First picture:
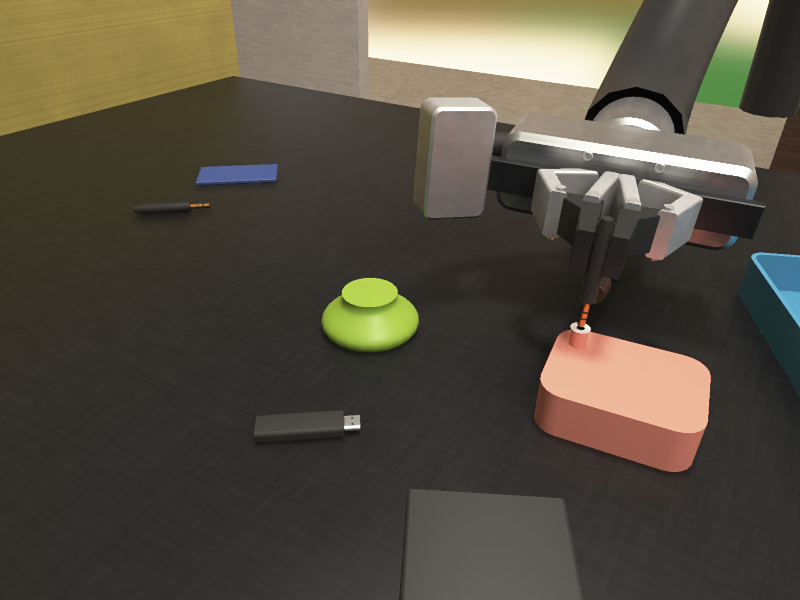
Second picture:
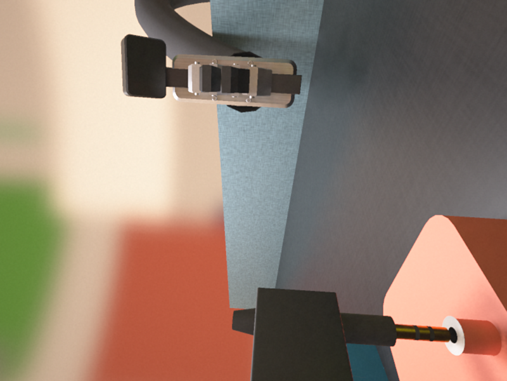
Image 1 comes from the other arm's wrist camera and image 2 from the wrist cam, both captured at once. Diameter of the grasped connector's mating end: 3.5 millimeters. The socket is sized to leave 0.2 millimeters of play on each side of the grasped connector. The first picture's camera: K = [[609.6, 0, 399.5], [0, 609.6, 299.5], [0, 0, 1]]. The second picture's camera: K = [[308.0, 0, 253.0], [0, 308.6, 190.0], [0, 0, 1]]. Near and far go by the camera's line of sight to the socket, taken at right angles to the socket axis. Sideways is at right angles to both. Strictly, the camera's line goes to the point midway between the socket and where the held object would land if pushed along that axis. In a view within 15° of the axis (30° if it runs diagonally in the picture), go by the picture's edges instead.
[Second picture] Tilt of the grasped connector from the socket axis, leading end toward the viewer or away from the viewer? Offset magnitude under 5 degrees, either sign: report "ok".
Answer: ok

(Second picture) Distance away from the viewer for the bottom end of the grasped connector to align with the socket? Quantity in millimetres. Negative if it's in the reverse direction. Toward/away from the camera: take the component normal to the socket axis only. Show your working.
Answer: The second picture: leading end at (448, 334), socket at (452, 335)
The first picture: leading end at (580, 325), socket at (580, 327)
Let g be the gap along the axis, d the offset away from the second picture's camera, and s the offset downward in the second picture
s ≈ 0.0 mm
In the second picture it looks 1.0 mm out along the axis: 0.86 g + 0.51 d = 1.0
In the first picture it looks -0.1 mm across the axis (right is positive): 0.84 d + 0.54 s = -0.1
Solving: g = 1.2 mm, d = -0.1 mm
Answer: 0.1

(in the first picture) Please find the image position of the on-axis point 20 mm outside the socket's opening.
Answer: (588, 290)

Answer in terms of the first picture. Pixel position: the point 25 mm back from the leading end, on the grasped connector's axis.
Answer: (592, 279)

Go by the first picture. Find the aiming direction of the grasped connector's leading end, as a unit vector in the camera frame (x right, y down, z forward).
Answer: [-0.03, 0.83, 0.56]

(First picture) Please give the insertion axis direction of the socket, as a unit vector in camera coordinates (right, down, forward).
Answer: [-0.01, 0.84, 0.54]

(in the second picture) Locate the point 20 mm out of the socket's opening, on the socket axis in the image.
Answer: (372, 329)

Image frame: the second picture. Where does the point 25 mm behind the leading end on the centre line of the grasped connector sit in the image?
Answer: (346, 327)

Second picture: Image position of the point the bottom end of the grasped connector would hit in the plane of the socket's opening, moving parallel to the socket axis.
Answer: (453, 335)

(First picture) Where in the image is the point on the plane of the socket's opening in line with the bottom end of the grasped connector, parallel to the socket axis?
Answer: (580, 327)
